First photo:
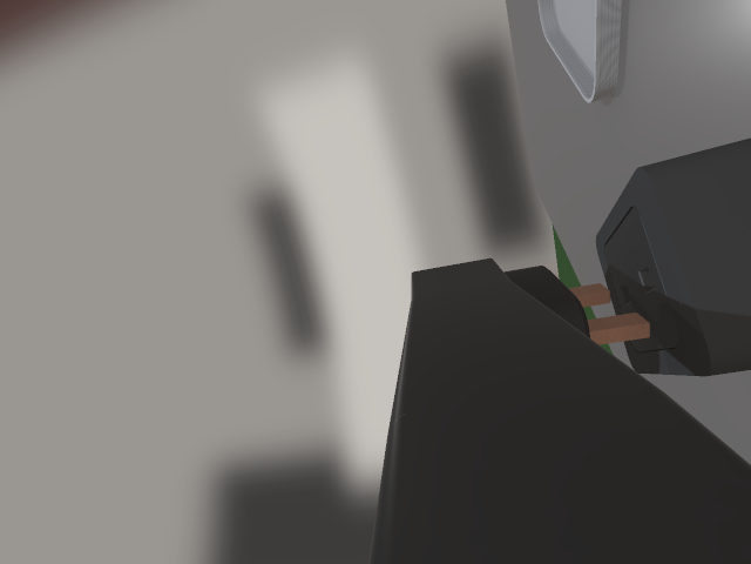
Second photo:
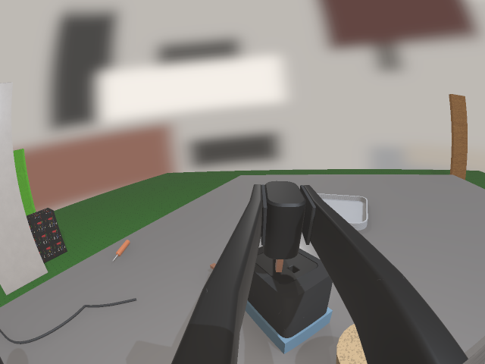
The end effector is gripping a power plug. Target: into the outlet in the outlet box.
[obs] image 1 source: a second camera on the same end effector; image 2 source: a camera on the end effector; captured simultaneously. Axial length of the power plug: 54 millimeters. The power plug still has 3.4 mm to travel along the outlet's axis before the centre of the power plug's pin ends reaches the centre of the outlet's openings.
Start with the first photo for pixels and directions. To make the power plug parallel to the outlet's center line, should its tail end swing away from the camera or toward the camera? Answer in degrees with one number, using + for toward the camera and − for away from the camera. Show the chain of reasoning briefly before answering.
If it were straight, the power plug would be seen about 77° from end-on
It's seen about 69° from end-on
Its tail end leans 77 - 69 = 8° toward the camera, so its tip points away from the camera
Final answer: -8

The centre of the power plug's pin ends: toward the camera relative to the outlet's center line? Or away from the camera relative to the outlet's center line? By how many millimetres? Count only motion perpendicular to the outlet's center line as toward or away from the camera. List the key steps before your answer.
The first photo: tip at (623, 307), outlet at (634, 287)
The second photo: tip at (277, 259), outlet at (283, 262)
Let g be the gap along the axis, d the offset away from the first photo's camera, and s the offset downward in the first photo
s ≈ 4.7 mm
In the first photo it looks 3.7 mm out along the axis: 0.97 g + 0.25 d = 3.7
In the second photo it looks -5.0 mm across the axis (right is positive): -0.54 d - 0.84 s = -5.0
Solving: g = 3.3 mm, d = 1.9 mm
Final answer: 1.9 mm away

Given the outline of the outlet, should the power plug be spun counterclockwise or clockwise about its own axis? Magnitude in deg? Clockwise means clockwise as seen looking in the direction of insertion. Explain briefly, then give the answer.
Across its tip, its midline runs from (623, 300) to (624, 313)
Matched to the outlet, that would run from (621, 300) to (625, 314)
So it's rolled about 32° clockwise
Final answer: 32° counterclockwise

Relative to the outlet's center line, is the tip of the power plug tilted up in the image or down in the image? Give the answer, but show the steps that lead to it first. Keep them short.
Tip at (623, 307)
10 mm back along its center line: (586, 313)
If it were straight, that would be at (585, 314)
The difference has a component of 1.2 px up in the image
At about 3.66 px/mm, that's 1.2 / 3.66 = 0.3 mm
Its tail end leans asin(0.3 / 10) = 2° that way, so its tip points down in the image
Final answer: down

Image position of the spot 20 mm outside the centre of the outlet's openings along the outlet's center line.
(556, 302)

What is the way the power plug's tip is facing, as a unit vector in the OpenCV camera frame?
[0.98, -0.17, -0.12]

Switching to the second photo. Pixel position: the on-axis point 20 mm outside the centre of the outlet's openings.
(283, 239)

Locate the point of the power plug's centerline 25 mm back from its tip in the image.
(280, 231)

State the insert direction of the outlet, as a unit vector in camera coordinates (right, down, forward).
[0.09, 0.97, 0.21]

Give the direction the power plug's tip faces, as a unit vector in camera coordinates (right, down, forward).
[0.00, 0.94, 0.33]

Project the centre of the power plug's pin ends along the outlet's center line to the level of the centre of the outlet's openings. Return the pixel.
(277, 263)

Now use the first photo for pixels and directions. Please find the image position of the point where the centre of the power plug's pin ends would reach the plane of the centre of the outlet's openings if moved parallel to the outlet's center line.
(637, 304)

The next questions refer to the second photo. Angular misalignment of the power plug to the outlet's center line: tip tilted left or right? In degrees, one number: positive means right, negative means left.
-6

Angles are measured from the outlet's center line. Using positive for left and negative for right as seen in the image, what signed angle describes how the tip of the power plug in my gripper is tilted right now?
6°
